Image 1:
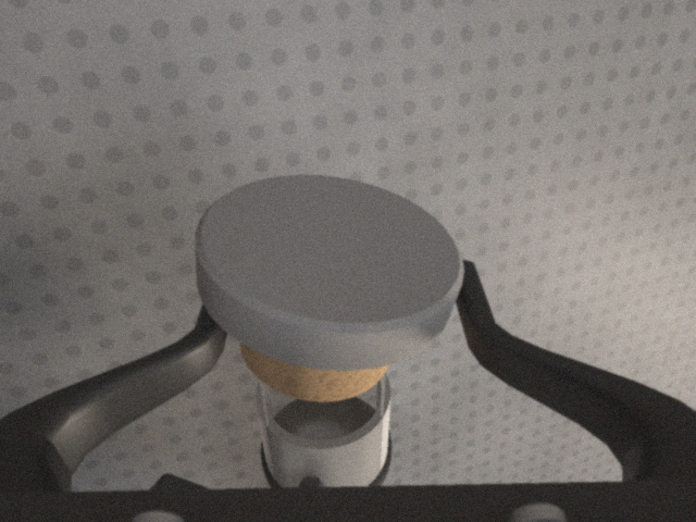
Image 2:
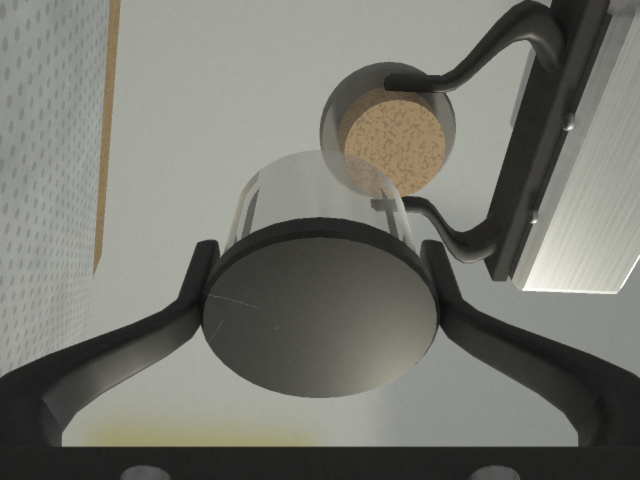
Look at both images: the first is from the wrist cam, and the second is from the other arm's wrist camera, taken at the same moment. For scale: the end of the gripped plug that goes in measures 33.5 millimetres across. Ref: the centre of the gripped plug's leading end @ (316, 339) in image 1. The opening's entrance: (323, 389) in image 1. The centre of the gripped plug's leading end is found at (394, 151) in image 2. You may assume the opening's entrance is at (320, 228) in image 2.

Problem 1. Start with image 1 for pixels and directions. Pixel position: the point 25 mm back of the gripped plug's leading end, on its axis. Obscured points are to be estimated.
(333, 239)
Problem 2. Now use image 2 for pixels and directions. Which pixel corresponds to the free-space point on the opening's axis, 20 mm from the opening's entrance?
(320, 184)
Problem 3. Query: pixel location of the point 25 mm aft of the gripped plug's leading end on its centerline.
(384, 131)
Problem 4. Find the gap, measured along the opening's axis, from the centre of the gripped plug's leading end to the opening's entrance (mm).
43 mm
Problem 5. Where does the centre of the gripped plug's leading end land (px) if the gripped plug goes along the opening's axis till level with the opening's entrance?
(418, 233)
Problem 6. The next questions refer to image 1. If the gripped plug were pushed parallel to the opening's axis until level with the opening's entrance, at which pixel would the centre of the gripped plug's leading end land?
(324, 460)
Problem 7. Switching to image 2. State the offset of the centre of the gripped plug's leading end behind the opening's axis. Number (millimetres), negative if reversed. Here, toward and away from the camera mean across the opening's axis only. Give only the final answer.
6
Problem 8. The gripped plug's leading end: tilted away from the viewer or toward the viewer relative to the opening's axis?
toward
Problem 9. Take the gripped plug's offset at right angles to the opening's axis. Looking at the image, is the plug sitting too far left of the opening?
No
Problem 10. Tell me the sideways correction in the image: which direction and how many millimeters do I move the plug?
Left, 23 mm
